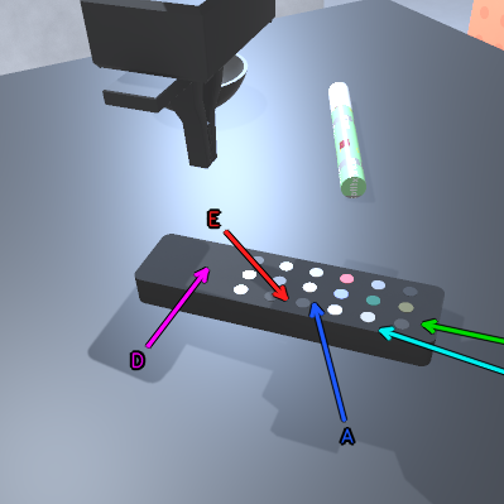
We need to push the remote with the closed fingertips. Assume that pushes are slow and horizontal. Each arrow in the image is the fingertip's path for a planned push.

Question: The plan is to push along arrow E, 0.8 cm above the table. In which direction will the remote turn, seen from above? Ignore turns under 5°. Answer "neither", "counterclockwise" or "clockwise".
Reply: counterclockwise
